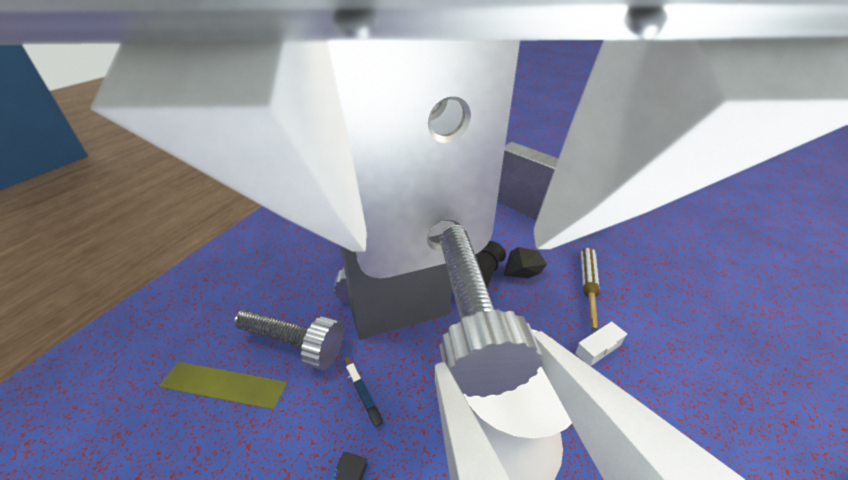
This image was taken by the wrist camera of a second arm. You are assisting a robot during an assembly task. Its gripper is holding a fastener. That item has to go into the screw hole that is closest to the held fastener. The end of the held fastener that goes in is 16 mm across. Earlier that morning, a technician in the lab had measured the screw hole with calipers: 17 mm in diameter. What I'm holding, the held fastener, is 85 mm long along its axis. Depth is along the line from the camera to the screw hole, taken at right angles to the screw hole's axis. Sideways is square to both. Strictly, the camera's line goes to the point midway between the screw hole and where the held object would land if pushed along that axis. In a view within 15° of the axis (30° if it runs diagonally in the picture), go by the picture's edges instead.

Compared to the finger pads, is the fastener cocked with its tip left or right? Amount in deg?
12 deg right
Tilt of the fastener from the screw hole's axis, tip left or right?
Right
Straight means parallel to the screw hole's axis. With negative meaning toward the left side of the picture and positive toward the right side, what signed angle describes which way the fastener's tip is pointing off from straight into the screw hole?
+11°
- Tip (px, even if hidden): [453, 235]
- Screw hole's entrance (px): [444, 235]
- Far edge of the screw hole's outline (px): [450, 244]
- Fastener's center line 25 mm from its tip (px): [462, 266]
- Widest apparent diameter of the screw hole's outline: 30 px
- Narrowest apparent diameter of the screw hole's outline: 22 px
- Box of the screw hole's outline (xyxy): [430, 223, 458, 247]
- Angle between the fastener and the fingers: 12 deg
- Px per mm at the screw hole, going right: 1.8
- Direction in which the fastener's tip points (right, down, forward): [-0.13, -0.63, 0.76]
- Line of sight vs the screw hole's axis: 44 deg
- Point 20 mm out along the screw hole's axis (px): [459, 258]
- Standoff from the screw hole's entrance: 1.6 mm
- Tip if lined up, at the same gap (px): [445, 237]
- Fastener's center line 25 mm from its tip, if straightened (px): [472, 263]
